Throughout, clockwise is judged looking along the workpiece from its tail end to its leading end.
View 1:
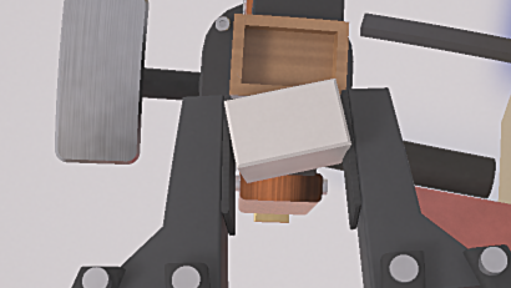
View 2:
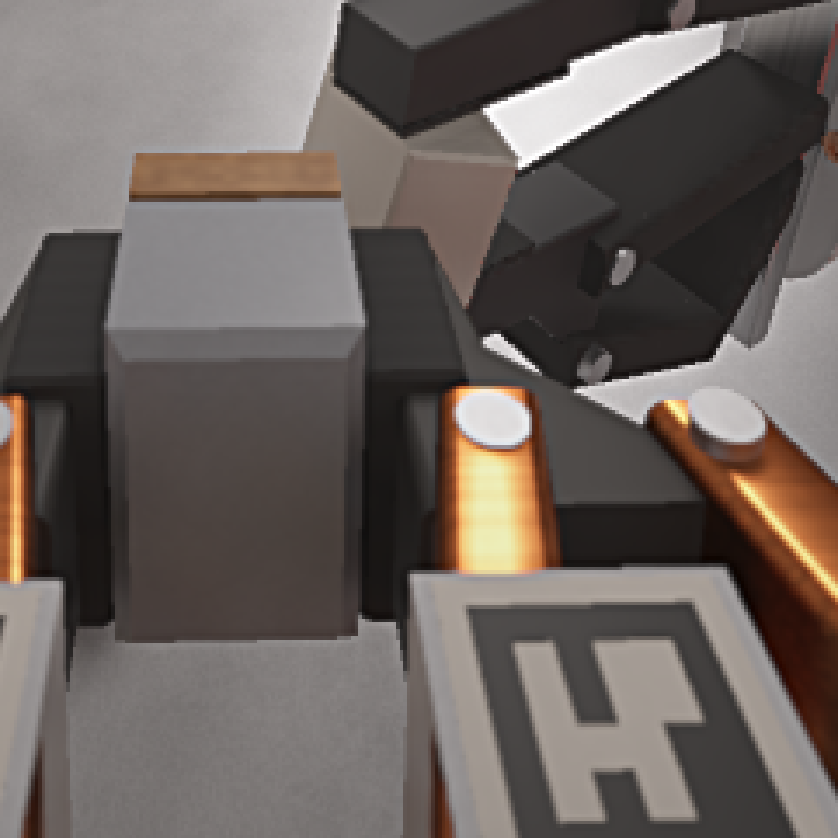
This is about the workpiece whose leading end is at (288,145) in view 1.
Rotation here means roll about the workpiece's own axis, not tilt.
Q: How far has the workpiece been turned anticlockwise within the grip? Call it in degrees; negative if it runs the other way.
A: 9
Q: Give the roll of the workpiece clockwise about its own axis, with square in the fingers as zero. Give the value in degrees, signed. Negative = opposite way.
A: -9
